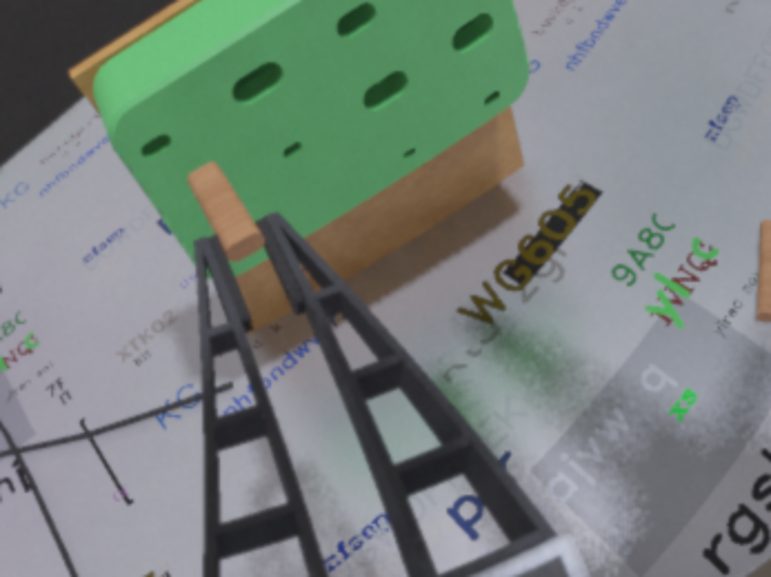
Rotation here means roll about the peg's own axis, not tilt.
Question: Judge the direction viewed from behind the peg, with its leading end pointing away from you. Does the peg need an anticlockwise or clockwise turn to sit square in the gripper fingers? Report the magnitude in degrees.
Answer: Clockwise, 11°
